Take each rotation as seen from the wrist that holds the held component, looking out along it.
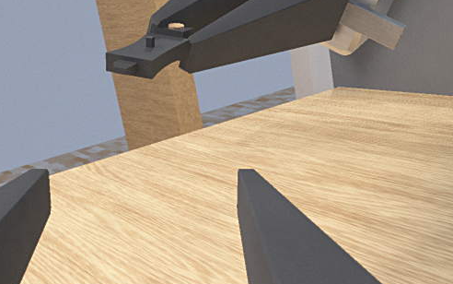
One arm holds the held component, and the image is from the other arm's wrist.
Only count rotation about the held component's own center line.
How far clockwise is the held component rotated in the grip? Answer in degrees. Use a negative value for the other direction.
+17
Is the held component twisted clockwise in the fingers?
yes
